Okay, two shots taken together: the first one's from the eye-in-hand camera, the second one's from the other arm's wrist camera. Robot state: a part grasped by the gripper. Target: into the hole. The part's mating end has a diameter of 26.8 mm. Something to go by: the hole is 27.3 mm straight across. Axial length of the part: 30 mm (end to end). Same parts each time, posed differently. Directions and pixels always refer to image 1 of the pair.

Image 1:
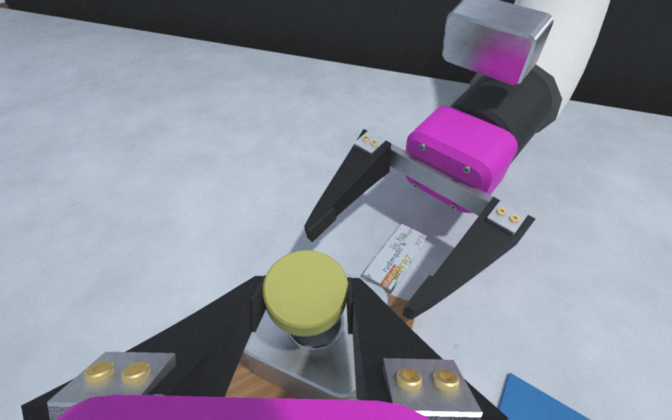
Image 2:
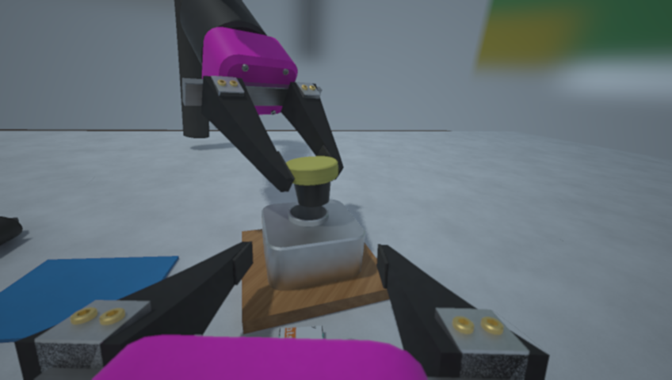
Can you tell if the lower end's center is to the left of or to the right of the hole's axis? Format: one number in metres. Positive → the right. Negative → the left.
-0.004
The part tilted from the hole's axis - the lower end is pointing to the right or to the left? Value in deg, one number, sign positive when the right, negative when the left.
-2
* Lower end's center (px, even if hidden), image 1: (306, 312)

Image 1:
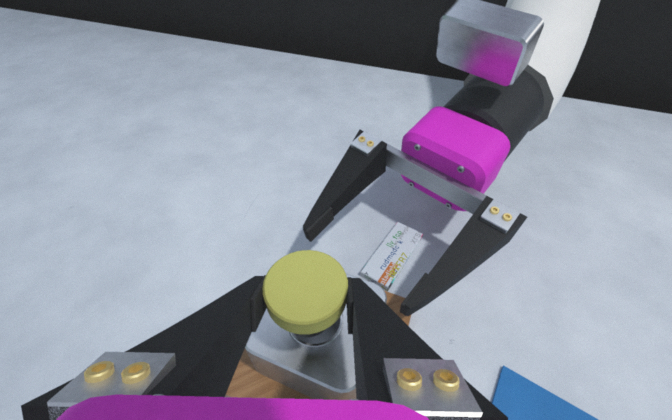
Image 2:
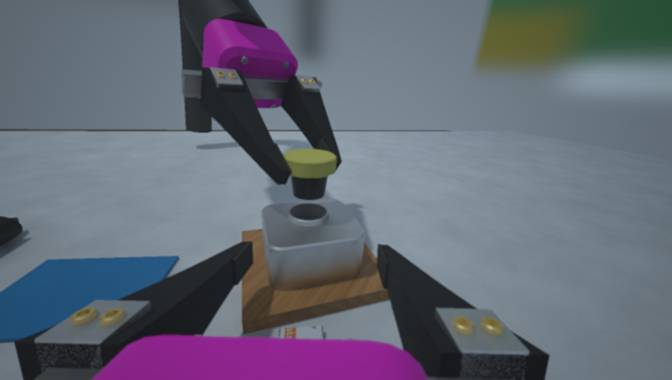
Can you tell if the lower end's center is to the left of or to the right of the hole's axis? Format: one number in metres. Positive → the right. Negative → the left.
-0.003
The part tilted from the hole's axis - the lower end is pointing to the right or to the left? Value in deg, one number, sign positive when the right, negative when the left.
0
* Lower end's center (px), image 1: (308, 314)

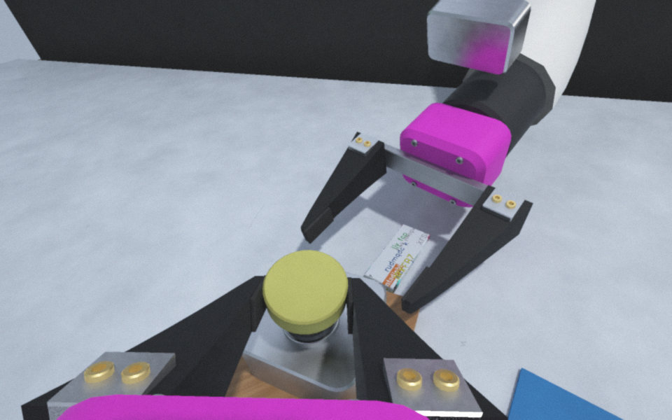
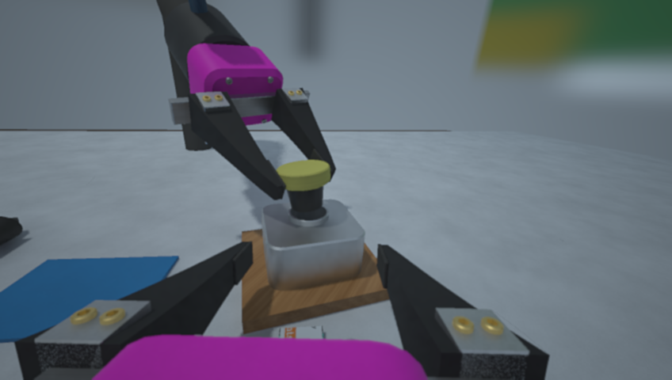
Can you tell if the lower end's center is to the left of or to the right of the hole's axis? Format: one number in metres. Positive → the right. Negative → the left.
0.000
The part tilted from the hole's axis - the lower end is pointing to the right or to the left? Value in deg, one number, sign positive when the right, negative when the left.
-3
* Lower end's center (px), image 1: (308, 314)

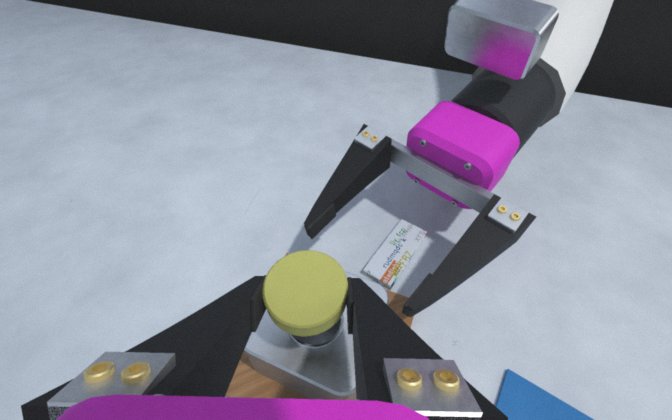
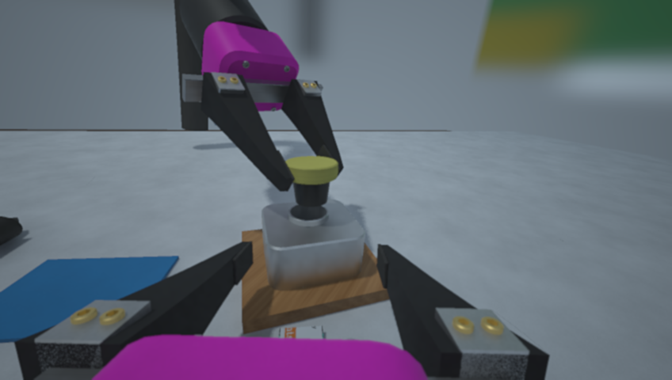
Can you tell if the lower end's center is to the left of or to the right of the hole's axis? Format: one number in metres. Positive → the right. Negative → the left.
-0.003
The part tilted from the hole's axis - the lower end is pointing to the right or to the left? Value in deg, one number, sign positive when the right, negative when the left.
1
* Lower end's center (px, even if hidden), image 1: (309, 312)

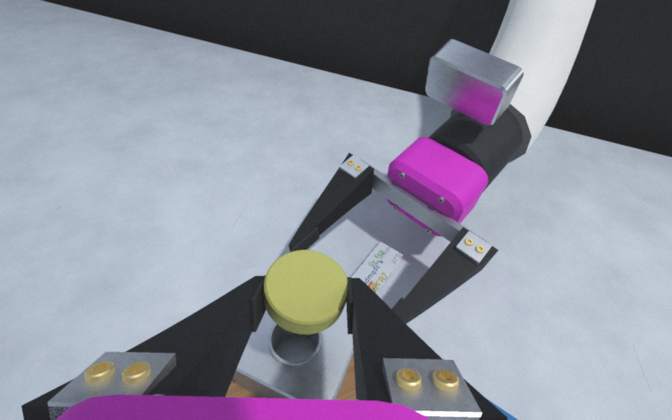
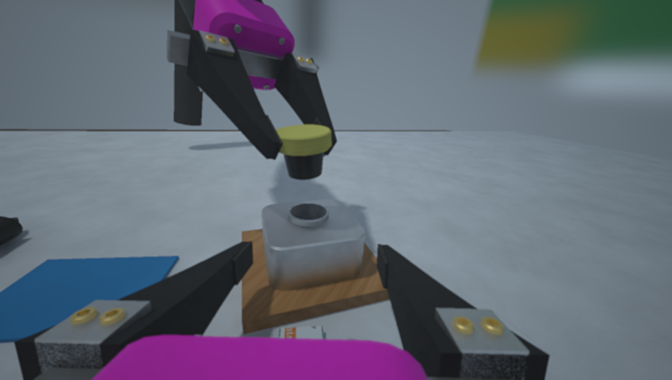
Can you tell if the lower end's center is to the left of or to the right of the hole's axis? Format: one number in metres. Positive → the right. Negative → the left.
0.003
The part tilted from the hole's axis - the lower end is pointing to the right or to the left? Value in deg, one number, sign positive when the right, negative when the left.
-6
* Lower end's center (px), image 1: (300, 314)
